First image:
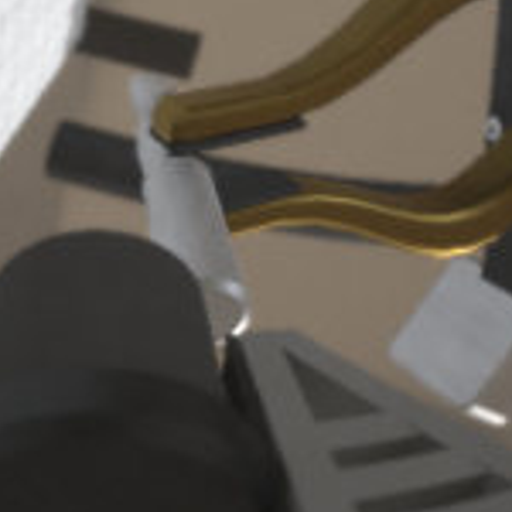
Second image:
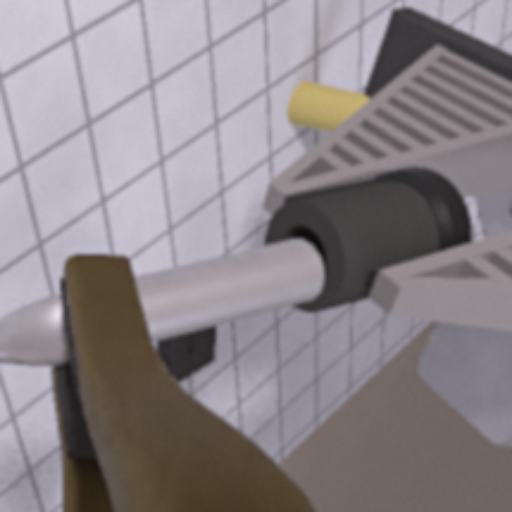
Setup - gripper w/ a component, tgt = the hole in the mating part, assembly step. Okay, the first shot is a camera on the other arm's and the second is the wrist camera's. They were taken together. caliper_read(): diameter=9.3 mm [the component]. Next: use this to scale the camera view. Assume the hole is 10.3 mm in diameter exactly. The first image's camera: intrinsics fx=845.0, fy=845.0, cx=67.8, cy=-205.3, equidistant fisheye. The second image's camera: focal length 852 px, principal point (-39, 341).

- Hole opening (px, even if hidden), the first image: (94, 320)
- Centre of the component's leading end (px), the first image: (206, 318)
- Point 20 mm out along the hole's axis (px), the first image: (93, 214)
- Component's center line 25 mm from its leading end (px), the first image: (182, 208)
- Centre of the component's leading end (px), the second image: (305, 269)
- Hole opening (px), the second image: (302, 257)
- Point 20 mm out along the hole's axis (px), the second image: (199, 282)
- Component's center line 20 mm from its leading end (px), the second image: (188, 297)
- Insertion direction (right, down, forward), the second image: [0.93, -0.23, 0.29]
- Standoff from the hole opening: 0.011 m
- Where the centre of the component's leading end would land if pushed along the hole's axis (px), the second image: (366, 254)
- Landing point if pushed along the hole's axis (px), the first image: (221, 385)
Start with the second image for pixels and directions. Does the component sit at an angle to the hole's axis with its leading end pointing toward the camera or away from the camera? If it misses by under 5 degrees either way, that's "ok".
ok
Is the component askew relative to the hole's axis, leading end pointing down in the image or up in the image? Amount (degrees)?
0 degrees
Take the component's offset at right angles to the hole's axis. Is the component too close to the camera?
Yes.
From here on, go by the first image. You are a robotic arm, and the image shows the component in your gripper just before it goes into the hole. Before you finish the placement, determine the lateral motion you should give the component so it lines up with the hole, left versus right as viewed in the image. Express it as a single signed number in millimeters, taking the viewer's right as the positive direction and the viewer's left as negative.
-10 mm
